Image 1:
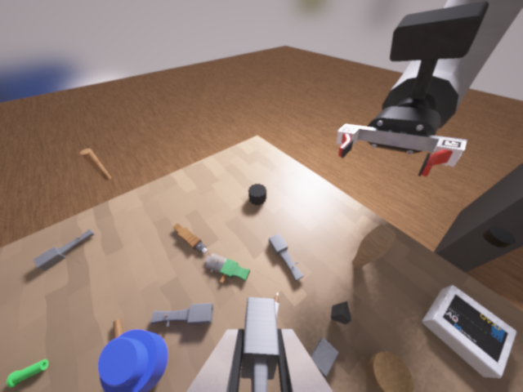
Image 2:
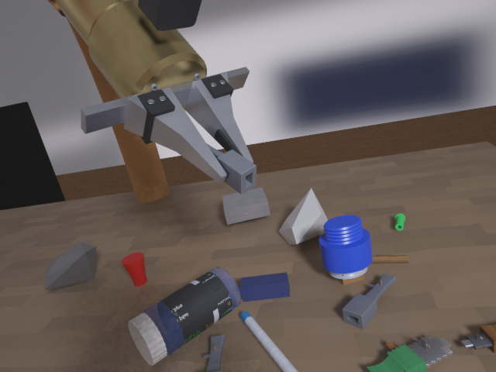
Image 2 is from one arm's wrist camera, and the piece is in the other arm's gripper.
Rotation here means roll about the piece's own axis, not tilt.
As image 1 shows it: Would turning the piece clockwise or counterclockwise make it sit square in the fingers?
Counterclockwise
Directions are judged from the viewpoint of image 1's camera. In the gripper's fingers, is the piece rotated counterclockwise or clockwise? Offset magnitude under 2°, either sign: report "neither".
Clockwise
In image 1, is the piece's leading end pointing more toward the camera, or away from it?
Away
